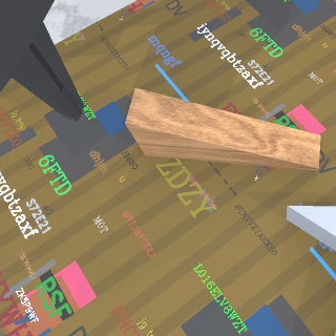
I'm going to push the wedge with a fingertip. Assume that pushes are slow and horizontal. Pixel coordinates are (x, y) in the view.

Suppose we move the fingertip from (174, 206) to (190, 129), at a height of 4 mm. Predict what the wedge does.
It slides, and turns clockwise by about 25° (seen from above).
